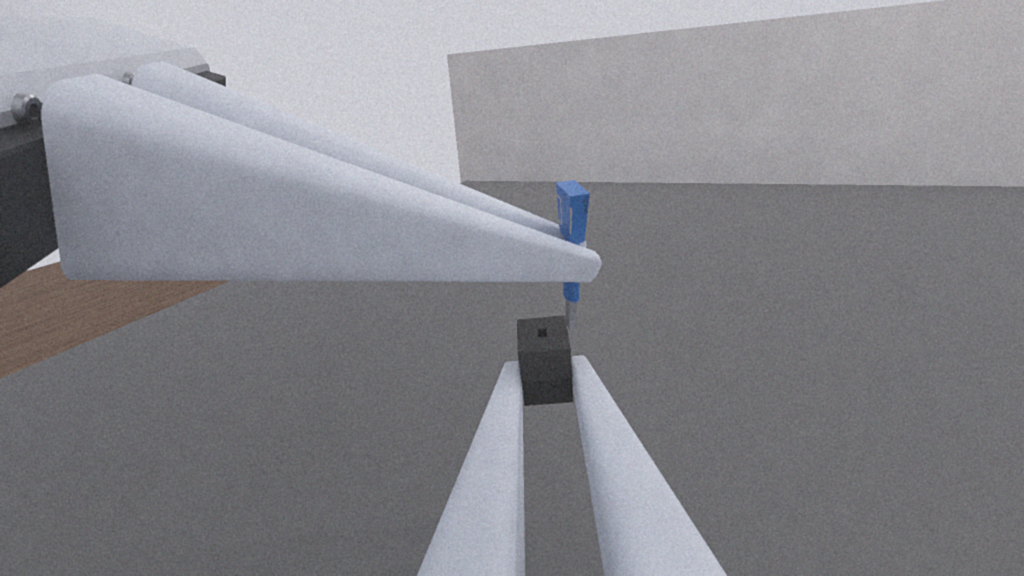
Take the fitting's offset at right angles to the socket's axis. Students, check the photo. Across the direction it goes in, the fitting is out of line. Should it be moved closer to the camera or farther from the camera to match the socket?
Farther
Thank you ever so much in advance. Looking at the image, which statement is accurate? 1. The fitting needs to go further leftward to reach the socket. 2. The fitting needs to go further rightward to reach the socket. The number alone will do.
1
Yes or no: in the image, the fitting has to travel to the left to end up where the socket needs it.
Yes
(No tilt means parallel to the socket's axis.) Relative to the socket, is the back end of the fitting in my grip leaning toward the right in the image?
Yes
